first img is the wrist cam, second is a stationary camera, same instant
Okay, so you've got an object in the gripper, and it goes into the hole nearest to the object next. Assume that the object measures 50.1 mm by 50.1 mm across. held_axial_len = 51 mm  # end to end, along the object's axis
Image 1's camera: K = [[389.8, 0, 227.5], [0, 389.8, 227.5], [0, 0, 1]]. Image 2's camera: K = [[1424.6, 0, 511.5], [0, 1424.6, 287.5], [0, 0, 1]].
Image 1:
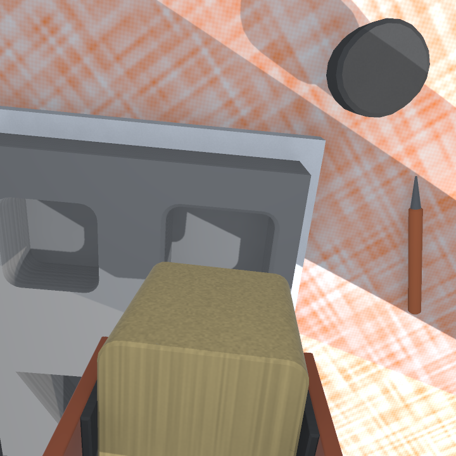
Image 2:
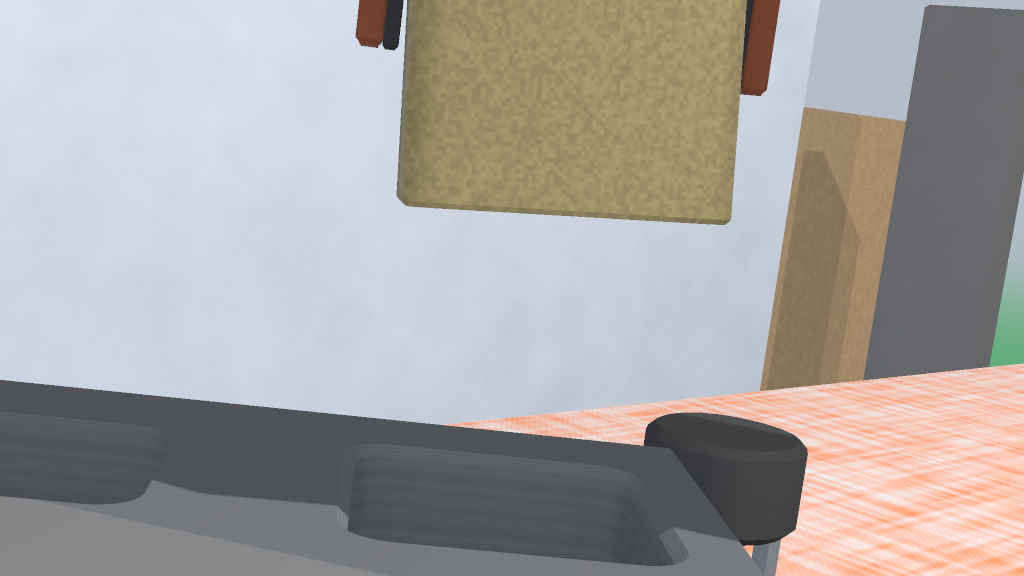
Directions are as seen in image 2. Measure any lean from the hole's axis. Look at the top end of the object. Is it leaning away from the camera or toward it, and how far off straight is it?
Away from the camera, 4 degrees
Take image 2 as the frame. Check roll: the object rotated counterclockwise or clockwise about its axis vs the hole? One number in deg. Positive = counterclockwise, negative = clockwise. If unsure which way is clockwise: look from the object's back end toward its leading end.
0
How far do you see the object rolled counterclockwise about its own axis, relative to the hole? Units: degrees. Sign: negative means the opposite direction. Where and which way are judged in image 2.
0
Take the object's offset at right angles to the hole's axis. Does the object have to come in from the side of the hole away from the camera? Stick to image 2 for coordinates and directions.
No
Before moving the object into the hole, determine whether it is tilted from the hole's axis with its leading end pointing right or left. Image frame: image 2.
right
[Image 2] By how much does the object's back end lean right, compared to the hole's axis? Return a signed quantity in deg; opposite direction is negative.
-4
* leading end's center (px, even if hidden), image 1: (215, 328)
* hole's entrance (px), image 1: (217, 262)
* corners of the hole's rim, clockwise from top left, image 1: (165, 206), (277, 216), (263, 311), (162, 303)
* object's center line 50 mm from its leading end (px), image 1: (196, 435)
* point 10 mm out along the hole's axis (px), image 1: (216, 271)
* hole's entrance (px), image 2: (504, 498)
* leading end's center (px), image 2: (551, 212)
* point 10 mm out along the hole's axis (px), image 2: (511, 442)
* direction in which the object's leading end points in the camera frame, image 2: [-0.06, 1.00, 0.07]
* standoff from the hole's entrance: 49.9 mm
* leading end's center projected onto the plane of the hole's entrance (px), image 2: (512, 504)
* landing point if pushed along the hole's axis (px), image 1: (218, 267)
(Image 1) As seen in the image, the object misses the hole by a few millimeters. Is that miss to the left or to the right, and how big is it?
To the right, 1.1 mm
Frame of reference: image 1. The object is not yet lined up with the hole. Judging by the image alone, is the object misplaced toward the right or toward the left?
Toward the right
